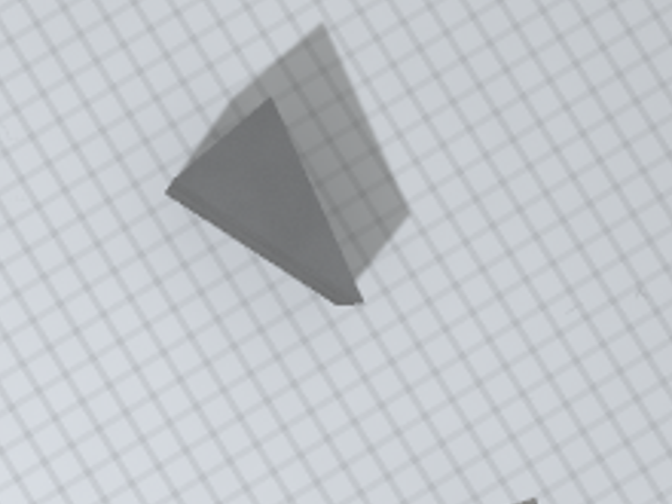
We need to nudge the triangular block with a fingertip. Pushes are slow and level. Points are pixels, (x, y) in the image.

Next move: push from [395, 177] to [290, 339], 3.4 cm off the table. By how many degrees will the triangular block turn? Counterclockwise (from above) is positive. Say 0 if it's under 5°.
-37
